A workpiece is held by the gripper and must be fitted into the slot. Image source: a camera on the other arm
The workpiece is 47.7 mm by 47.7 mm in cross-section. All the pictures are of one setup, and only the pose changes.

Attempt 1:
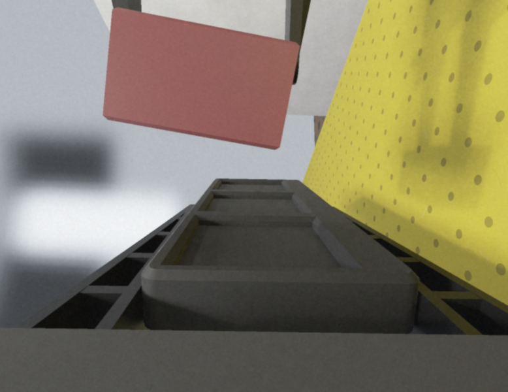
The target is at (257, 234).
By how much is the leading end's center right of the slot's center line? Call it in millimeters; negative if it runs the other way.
-19.0
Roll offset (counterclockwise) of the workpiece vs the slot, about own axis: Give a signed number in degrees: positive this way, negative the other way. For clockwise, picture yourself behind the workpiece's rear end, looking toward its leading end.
1
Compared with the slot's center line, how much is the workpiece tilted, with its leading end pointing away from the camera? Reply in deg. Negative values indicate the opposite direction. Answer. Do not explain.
0
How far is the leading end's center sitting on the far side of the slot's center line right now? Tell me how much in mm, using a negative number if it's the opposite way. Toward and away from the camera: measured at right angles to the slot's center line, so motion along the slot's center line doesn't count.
7.0

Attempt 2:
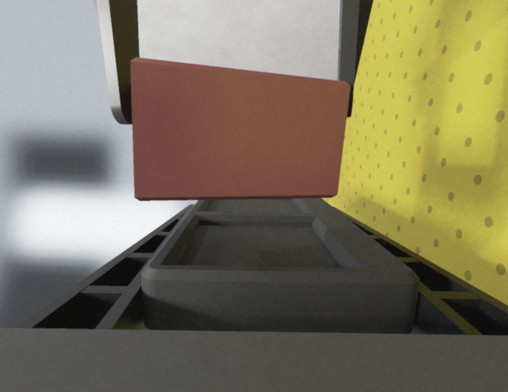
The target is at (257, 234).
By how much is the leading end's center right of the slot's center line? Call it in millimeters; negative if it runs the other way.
-11.3
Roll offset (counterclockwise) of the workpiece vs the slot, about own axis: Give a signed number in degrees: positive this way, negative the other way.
17
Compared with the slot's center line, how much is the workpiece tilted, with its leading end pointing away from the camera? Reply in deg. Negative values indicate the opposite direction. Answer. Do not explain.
1
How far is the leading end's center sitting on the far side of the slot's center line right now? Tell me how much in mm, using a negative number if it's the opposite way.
-9.8

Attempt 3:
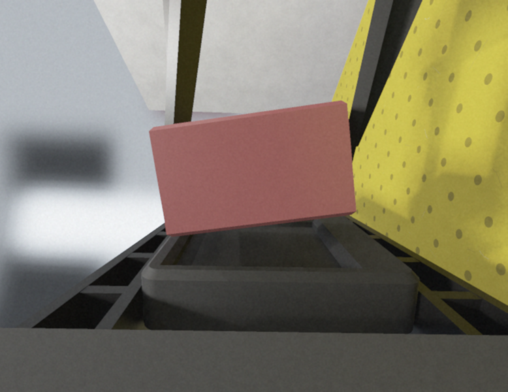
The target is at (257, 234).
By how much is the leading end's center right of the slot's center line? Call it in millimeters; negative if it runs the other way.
0.4
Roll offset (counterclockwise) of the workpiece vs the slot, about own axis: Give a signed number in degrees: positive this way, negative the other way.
-2
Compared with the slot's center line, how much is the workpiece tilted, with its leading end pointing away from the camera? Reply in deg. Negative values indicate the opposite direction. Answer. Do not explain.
-3
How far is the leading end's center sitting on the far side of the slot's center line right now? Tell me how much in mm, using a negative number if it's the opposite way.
-3.6

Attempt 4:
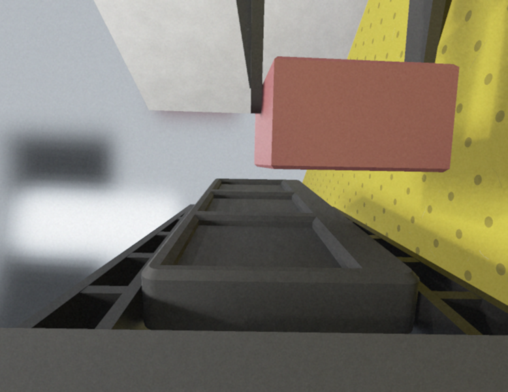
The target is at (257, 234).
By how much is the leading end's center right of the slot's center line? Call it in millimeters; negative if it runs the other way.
23.6
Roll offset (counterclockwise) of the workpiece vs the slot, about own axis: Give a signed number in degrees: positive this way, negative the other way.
4
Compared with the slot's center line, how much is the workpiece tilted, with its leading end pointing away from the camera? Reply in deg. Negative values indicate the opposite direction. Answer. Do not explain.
-4
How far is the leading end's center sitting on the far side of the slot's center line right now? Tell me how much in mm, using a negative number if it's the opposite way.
5.8

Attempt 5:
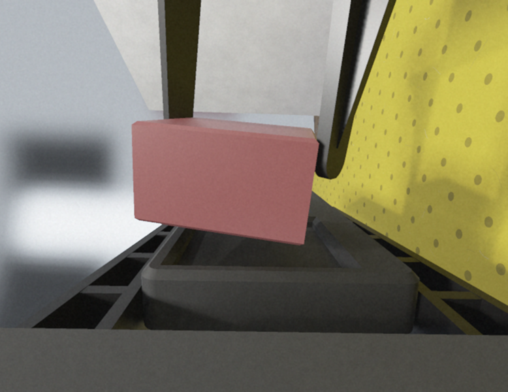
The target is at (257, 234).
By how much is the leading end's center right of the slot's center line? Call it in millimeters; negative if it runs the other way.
-8.3
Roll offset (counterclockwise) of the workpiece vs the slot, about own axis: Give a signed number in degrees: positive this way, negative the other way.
-10
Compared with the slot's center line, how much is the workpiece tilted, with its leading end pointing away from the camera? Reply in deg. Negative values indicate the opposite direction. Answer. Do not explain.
6
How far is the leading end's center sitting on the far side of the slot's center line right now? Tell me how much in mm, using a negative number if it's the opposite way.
2.0

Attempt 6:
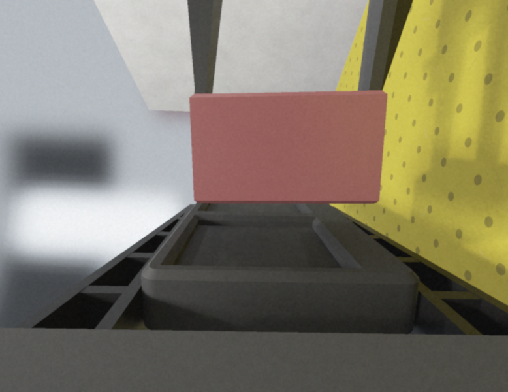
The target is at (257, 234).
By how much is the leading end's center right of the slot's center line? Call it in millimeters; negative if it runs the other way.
7.2
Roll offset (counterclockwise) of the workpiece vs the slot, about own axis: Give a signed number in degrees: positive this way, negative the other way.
-3
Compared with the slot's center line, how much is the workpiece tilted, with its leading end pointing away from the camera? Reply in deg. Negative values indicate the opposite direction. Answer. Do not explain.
0
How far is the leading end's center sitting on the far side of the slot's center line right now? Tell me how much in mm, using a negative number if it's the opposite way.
0.8

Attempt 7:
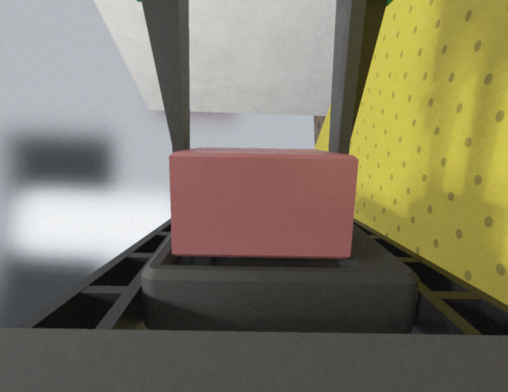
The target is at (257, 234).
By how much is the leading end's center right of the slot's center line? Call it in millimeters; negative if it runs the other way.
0.0
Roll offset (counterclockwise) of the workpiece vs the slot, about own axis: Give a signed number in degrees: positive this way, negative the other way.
0
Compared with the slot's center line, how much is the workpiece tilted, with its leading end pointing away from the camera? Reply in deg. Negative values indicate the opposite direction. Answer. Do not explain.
0
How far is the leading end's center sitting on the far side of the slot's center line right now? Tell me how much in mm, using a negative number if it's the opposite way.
0.0

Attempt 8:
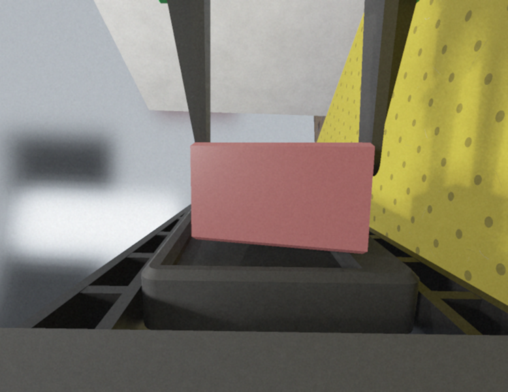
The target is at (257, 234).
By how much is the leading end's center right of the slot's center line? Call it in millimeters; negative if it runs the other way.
9.1
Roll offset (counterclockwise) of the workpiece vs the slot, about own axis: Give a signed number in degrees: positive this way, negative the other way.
-15
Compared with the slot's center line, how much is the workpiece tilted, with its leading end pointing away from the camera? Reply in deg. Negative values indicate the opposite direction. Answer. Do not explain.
-2
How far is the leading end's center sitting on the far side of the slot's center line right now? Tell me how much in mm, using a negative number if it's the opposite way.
1.4
